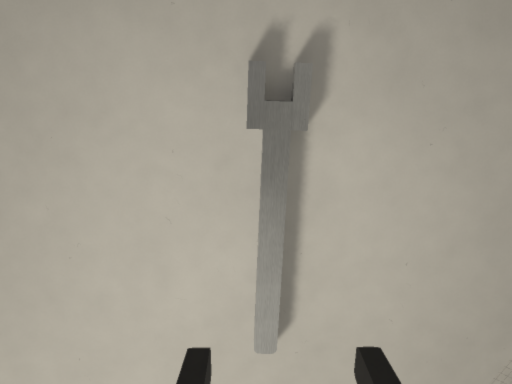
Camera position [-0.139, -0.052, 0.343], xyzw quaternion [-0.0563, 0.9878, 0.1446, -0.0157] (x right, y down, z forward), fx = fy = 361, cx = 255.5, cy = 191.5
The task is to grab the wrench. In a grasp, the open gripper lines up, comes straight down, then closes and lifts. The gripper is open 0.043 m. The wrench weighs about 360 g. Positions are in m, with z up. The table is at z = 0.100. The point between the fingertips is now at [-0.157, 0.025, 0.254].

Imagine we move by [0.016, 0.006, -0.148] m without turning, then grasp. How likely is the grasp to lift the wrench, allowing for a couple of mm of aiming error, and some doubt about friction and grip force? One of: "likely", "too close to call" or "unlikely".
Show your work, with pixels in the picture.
Open fingertips: [210, 207] and [271, 208]
Their height above the table: 0.006 m
Way in: a finger hits the wrench at [272, 203].
Answer: unlikely
